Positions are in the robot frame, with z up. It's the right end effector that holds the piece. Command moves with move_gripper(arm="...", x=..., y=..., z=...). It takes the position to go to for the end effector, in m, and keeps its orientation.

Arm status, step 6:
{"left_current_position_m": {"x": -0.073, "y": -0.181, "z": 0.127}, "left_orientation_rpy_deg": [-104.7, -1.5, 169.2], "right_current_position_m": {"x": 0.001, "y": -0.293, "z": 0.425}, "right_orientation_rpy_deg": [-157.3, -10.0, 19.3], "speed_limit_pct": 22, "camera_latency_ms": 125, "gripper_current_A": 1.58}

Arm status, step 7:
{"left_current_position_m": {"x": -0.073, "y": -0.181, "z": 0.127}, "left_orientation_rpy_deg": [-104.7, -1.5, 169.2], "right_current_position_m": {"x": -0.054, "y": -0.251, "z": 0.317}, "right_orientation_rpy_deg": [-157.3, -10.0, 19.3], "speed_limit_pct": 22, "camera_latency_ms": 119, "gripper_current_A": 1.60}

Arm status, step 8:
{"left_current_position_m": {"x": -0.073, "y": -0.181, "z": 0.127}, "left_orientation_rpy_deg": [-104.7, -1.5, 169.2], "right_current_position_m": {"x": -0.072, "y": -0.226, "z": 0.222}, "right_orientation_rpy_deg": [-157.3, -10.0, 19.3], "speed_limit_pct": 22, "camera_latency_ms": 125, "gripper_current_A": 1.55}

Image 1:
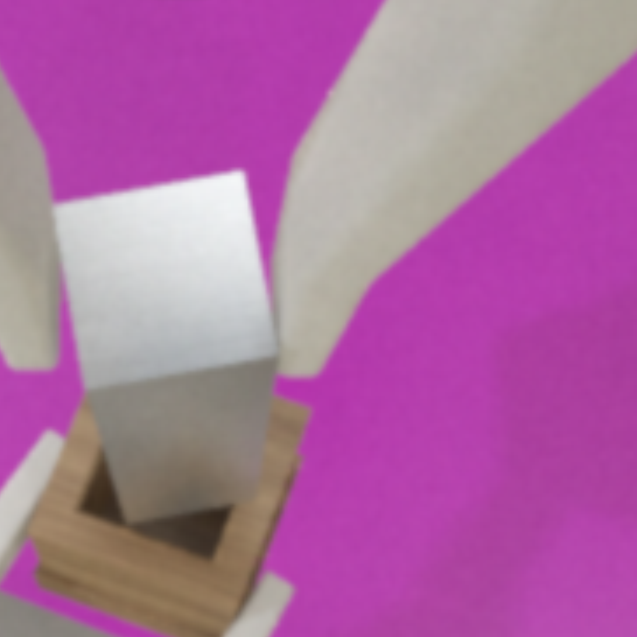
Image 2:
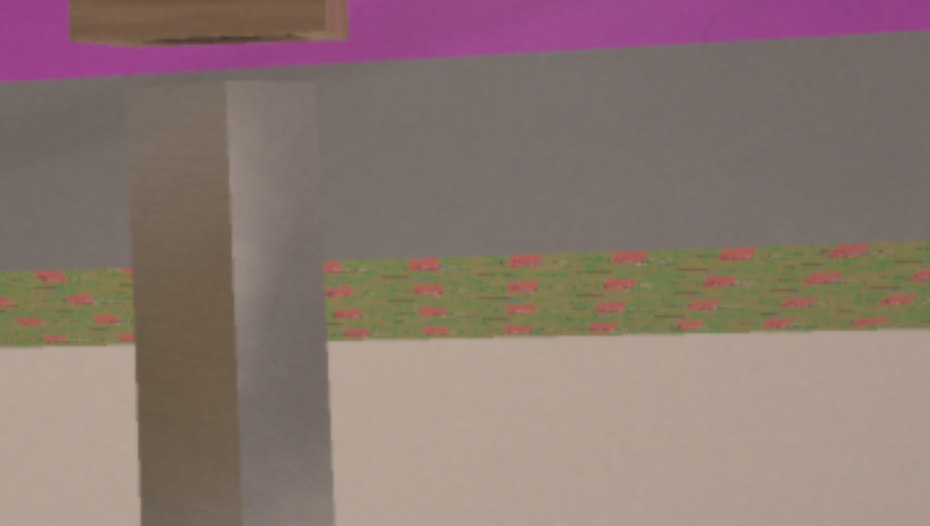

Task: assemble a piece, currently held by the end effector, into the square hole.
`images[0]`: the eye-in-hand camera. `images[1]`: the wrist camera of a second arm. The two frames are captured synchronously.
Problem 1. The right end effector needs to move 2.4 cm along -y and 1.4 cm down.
move_gripper(arm="right", x=-0.072, y=-0.250, z=0.208)
